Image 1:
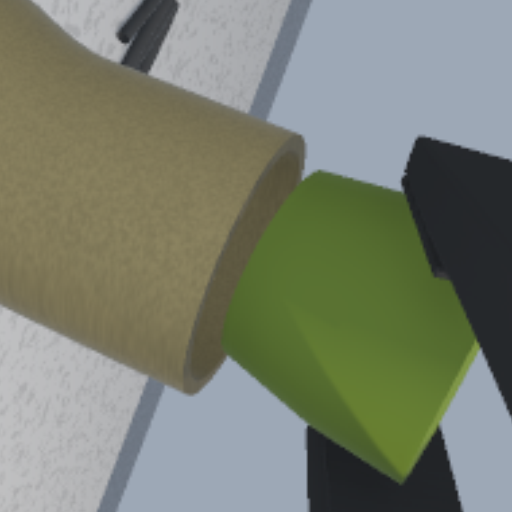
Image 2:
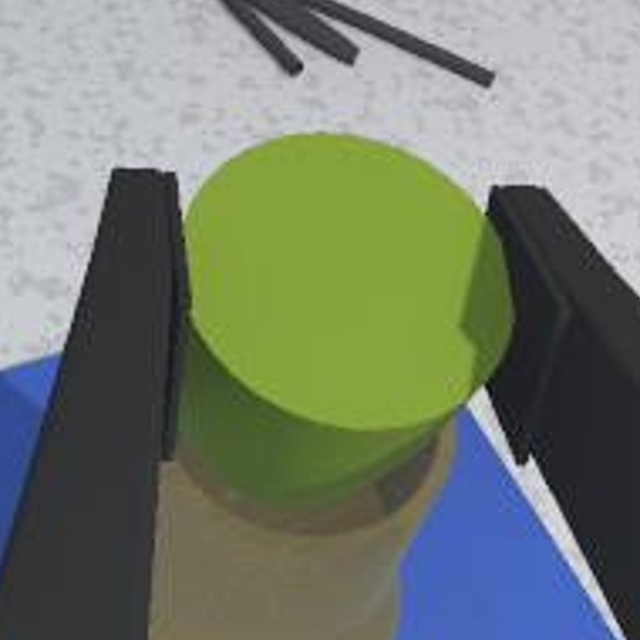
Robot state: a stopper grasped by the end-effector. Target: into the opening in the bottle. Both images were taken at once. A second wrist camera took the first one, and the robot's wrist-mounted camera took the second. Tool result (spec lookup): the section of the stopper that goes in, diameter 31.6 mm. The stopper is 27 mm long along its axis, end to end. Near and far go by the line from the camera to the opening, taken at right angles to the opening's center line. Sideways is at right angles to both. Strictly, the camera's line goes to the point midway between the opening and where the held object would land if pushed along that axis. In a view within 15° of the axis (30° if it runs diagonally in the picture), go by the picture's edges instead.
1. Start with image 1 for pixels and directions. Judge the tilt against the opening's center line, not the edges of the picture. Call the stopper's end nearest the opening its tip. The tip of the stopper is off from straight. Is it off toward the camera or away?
away

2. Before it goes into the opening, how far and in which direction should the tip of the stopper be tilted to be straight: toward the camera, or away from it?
4° toward the camera

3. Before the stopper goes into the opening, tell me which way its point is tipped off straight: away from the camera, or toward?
Away

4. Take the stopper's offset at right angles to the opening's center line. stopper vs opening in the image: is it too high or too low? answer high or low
high

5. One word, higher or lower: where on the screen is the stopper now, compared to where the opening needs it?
higher

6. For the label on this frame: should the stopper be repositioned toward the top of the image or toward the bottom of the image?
Bottom

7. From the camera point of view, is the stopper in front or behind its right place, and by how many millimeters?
In front, 2 mm

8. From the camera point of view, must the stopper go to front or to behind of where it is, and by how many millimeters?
To behind, 2 mm

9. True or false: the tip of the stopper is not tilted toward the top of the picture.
False
